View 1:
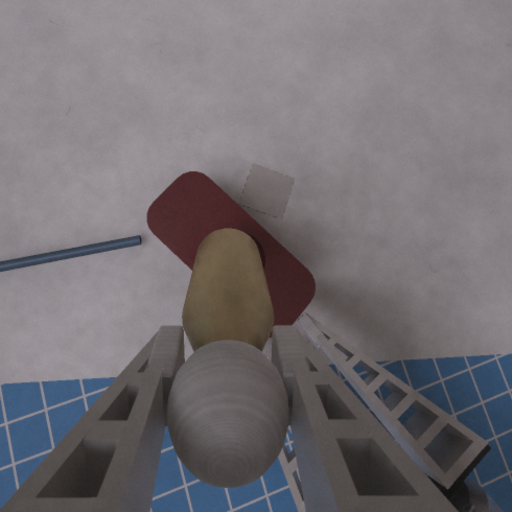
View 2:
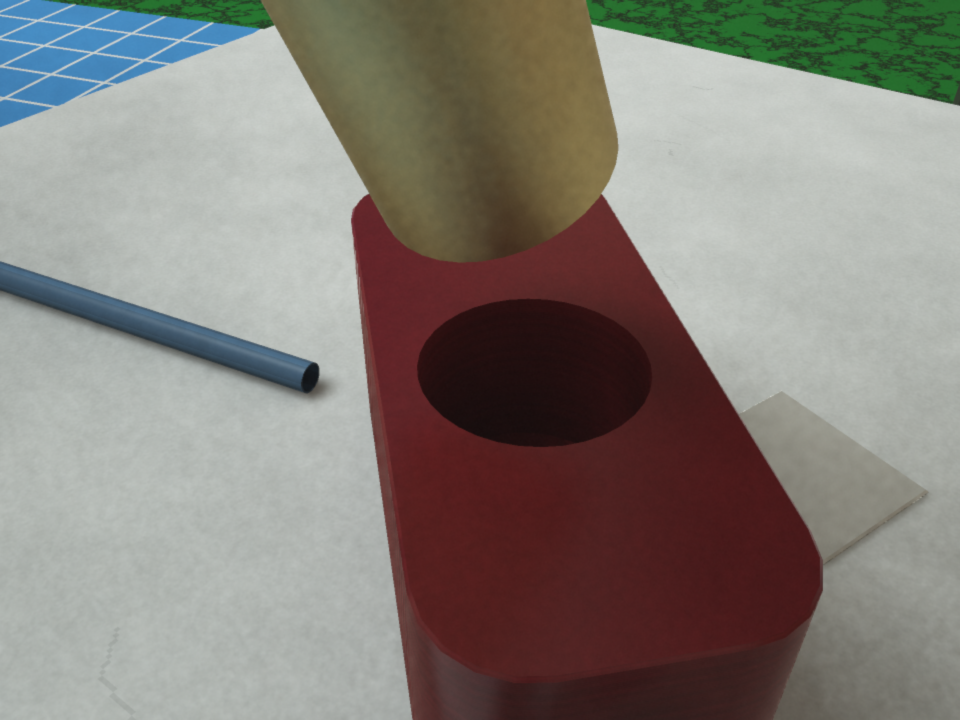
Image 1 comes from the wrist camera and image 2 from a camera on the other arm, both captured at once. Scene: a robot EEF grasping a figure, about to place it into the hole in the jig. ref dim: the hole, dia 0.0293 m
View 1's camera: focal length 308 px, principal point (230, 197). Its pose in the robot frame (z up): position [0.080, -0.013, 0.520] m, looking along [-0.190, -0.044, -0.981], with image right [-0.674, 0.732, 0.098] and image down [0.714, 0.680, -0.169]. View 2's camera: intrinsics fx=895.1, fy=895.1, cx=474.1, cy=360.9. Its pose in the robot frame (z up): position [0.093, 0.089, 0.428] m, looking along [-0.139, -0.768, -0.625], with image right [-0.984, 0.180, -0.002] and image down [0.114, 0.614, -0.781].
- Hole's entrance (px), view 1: (237, 259)
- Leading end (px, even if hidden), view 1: (228, 257)
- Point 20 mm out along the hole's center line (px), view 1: (243, 261)
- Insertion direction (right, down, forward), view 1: [-0.10, 0.17, 0.98]
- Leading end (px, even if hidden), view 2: (496, 170)
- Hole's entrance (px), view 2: (533, 365)
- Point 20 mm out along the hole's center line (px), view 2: (541, 225)
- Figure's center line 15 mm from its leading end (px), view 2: (454, 62)
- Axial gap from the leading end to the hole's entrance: 23.9 mm
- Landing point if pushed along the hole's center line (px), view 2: (494, 338)
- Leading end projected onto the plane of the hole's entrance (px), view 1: (223, 256)
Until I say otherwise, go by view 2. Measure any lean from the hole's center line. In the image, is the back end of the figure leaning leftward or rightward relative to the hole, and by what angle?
Leftward, 17°
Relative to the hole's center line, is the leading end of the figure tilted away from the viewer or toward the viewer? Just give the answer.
Away
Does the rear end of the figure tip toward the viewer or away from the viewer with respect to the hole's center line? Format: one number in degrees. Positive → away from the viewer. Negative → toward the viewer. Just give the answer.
-17
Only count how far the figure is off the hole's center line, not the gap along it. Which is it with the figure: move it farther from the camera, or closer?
Move it closer to the camera, 5.4 mm.
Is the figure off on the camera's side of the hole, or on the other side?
the other side
